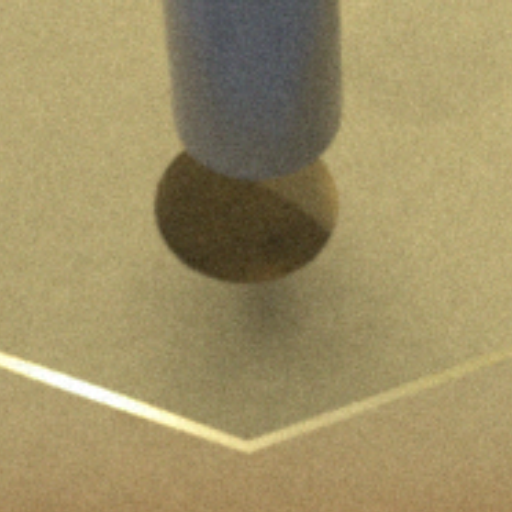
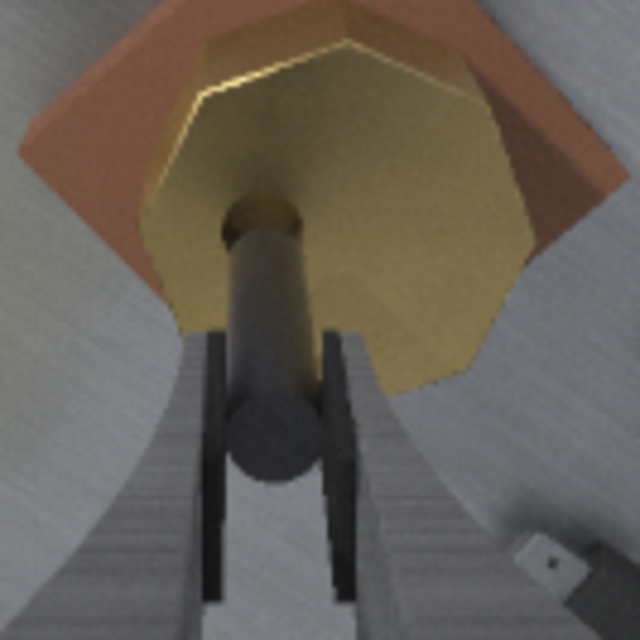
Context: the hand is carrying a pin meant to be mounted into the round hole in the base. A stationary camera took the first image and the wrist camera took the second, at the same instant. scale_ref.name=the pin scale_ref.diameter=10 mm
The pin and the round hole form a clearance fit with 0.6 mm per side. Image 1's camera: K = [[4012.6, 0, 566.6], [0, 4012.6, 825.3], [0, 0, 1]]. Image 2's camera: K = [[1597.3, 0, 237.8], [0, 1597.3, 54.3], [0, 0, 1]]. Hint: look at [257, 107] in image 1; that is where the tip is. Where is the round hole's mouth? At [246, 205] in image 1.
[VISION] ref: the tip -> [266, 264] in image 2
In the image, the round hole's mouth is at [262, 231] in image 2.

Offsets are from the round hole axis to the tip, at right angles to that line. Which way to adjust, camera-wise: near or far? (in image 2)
Near.
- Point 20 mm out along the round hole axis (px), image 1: [232, 4]
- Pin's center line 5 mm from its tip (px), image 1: [254, 56]
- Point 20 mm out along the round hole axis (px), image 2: [265, 287]
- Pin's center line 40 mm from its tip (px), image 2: [273, 403]
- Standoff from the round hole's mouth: 10 mm
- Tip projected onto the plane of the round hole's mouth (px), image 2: [265, 238]
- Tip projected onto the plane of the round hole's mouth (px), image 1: [263, 199]
